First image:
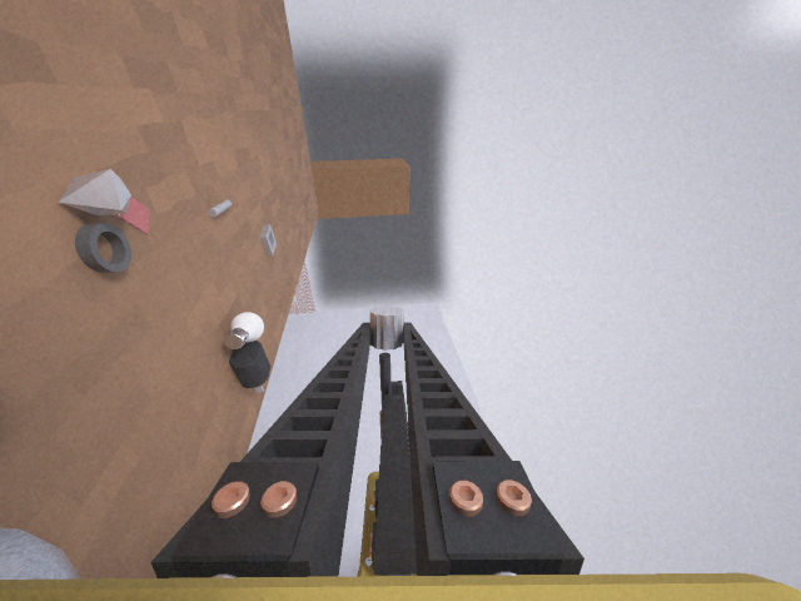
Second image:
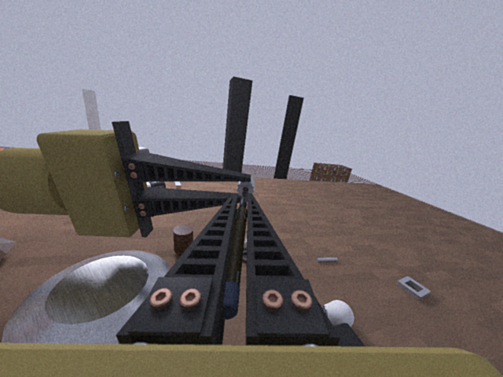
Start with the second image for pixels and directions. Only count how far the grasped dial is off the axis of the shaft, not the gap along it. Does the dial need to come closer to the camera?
No.
